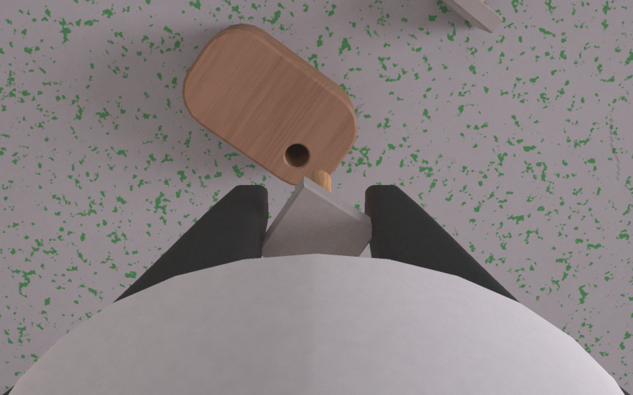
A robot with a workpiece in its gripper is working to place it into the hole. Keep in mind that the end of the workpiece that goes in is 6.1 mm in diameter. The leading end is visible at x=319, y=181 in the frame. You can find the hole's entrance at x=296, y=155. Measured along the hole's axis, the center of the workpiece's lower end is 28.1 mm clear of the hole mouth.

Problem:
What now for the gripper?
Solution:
Move the workpiece 6.1 mm to the left and 1.2 mm further from the camera. Then slide it straight in.
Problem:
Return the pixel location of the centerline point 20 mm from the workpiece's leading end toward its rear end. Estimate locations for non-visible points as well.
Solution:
x=318, y=208
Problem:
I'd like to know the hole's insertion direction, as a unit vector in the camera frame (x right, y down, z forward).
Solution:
[-0.01, -0.32, 0.95]
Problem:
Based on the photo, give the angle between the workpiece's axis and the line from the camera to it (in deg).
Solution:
18 deg
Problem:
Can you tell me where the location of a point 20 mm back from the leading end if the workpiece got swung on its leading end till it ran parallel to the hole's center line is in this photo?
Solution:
x=320, y=208
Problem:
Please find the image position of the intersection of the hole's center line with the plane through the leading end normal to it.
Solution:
x=295, y=185
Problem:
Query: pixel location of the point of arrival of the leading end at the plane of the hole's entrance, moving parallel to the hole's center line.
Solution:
x=317, y=152
